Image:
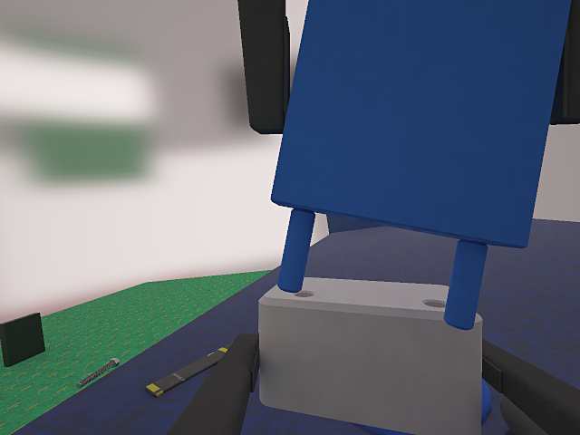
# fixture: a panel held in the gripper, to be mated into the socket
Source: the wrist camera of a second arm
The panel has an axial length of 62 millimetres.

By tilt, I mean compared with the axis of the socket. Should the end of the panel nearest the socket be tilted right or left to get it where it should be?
right
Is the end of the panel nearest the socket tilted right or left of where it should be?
left
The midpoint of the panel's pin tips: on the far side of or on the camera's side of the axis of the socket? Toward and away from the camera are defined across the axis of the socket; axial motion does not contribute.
camera's side
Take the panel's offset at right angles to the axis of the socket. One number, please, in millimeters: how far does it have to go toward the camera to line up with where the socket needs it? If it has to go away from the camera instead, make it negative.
-17.1 mm
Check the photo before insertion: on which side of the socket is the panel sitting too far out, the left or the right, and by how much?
The right, 1.0 mm
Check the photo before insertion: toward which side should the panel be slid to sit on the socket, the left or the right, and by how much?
The left, 1.0 mm
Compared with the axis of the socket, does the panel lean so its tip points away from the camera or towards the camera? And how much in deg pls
towards, 5 degrees
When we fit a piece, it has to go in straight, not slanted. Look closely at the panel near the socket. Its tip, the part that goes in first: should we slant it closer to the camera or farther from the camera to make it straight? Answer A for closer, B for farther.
B
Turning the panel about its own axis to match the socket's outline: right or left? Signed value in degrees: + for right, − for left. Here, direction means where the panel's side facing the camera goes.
-10
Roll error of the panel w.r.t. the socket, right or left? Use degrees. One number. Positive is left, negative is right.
-10
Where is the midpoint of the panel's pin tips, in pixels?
[370, 307]
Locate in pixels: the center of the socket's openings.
[365, 298]
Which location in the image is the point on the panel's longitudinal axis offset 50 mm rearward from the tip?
[419, 46]
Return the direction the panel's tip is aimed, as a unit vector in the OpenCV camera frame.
[-0.19, 0.98, -0.02]
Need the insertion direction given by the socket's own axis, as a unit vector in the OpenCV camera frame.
[0.01, 1.00, 0.03]
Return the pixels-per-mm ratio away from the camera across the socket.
1.2
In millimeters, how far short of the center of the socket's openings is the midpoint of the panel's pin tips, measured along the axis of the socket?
3.5 mm
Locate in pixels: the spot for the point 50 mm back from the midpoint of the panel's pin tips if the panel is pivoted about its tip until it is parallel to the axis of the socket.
[370, 34]
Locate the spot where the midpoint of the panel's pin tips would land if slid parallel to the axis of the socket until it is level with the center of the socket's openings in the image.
[370, 326]
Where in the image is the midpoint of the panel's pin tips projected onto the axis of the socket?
[365, 284]
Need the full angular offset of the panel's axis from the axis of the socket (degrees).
12 degrees
